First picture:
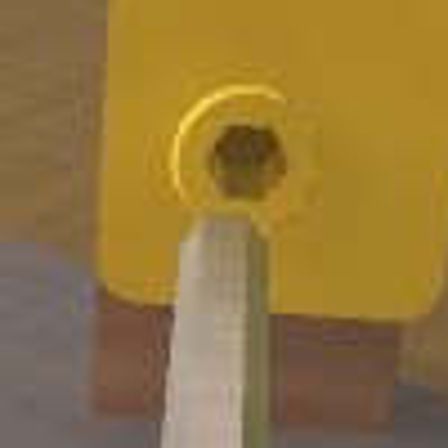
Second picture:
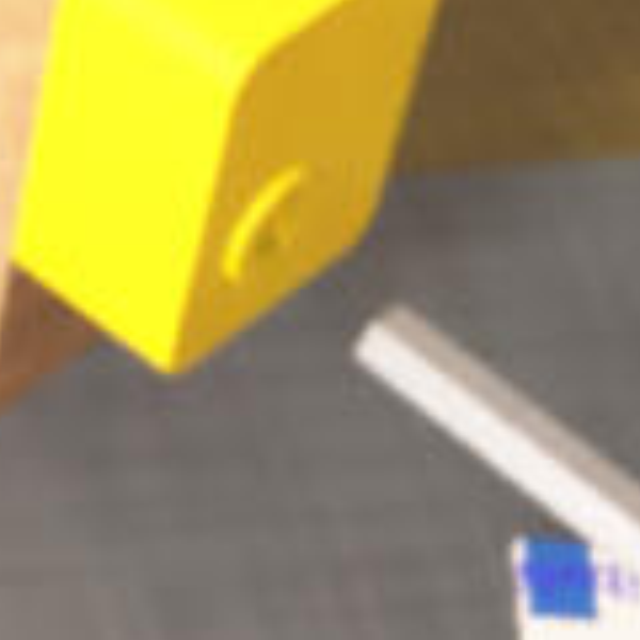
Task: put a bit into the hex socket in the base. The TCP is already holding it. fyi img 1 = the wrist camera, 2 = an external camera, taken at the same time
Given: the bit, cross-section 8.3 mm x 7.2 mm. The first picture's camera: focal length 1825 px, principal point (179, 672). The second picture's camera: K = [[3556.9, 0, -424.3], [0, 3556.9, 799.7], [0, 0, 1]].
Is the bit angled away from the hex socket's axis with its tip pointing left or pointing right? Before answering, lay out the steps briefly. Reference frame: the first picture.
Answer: Tip at (225, 246)
30 mm back along its center line: (217, 399)
If it were straight, that would be at (229, 393)
The difference has a component of 12.5 px left
At about 12.46 px/mm, that's 12.5 / 12.46 = 1.0 mm
Its rear end leans asin(1.0 / 30) = 2° that way, so its tip points right
Final answer: right

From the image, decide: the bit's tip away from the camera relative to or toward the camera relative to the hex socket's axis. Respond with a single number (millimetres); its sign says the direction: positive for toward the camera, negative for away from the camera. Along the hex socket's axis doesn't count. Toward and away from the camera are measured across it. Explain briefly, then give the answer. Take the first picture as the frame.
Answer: The first picture: tip at (225, 246), hex socket at (246, 163)
The second picture: tip at (377, 332), hex socket at (279, 228)
Let g be the gap along the axis, d the offset away from the first picture's camera, and s the offset to the right in the first picture
s ≈ -2.5 mm
In the first picture it looks 7.3 mm out along the axis: 0.35 g + 0.94 d + 0.02 s = 7.3
In the second picture it looks 15.3 mm out along the axis: 0.93 g + 0.3 d + 0.21 s = 15.3
Solving: g = 16.5 mm, d = 1.7 mm
Final answer: -1.7

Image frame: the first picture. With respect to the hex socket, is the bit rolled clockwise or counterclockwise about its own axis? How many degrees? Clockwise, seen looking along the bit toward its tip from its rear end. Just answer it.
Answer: counterclockwise, 4°
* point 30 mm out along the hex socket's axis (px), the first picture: (254, 287)
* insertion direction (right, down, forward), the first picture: [0.01, -0.58, 0.81]
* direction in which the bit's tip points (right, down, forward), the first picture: [0.04, -0.60, 0.80]
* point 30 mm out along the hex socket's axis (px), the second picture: (494, 378)
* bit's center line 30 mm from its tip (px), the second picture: (591, 497)
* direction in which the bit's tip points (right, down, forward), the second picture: [-0.66, -0.63, 0.41]
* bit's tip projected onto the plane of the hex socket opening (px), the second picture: (263, 251)
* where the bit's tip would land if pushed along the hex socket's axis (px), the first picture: (223, 182)
